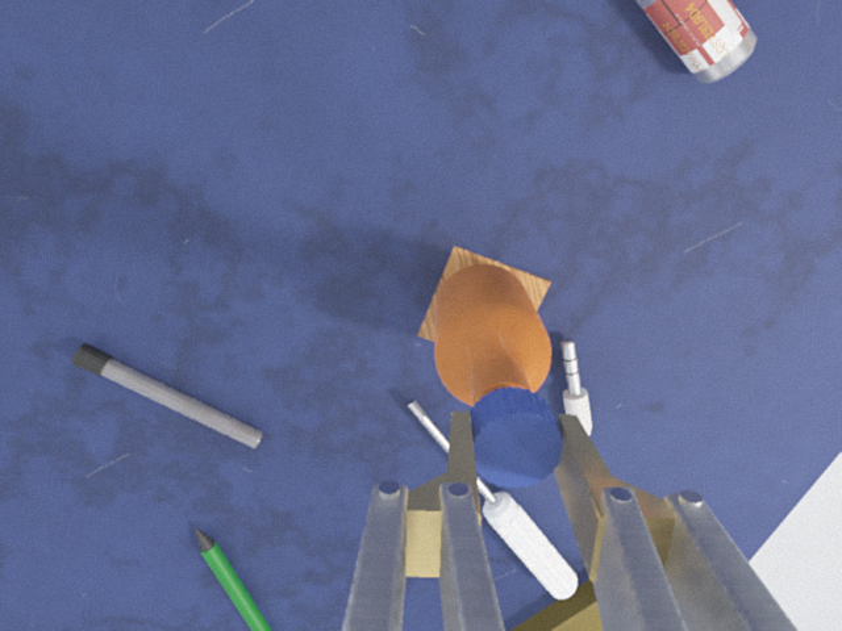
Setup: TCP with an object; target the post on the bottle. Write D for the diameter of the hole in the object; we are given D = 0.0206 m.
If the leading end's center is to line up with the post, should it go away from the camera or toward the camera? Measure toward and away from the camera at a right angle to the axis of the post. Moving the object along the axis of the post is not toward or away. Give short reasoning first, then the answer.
Leading end at [509, 423], post at [505, 409]
Gap along the axis ≈ 9.7 mm
Pushed straight on, it lands at [505, 407]
Its miss has a component of 2.3 px toward the camera
Scale that way ≈ 2.79 px/mm
Offset = 2.3 / 2.79 = 0.8 mm
Answer: Away

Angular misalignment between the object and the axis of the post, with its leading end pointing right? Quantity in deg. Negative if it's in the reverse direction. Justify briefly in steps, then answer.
Leading end at [509, 423]
10 mm back along its center line: [515, 444]
If it were straight, that would be at [513, 443]
The difference has a component of 1.3 px right
At about 3.59 px/mm, that's 1.3 / 3.59 = 0.4 mm
Its rear end leans asin(0.4 / 10) = 2° that way, so its leading end points left
Answer: -2

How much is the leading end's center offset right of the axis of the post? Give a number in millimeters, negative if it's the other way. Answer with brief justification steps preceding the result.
Leading end at [509, 423], post at [505, 409]
Gap along the axis ≈ 9.7 mm
Pushed straight on, it lands at [505, 407]
Its miss has a component of 0.9 px right
Scale that way ≈ 3.21 px/mm
Offset = 0.9 / 3.21 = 0.3 mm
Answer: 0.3

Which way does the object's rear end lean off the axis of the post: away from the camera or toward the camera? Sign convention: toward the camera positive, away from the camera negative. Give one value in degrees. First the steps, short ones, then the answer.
Leading end at [509, 423]
10 mm back along its center line: [515, 444]
If it were straight, that would be at [513, 443]
The difference has a component of 1.6 px away from the camera
At about 3.04 px/mm, that's 1.6 / 3.04 = 0.5 mm
Its rear end leans asin(0.5 / 10) = 3° that way, so its leading end points toward the camera
Answer: -3

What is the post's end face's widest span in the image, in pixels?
61 px

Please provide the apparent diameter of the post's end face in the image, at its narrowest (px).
52 px

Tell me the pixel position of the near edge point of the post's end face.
[499, 383]

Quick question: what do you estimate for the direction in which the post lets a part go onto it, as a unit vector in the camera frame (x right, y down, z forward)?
[0.03, -0.35, 0.94]

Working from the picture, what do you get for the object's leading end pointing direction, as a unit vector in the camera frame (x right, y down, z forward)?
[-0.02, -0.39, 0.92]

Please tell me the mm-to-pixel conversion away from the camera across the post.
2.8

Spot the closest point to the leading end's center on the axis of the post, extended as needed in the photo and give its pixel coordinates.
[508, 426]
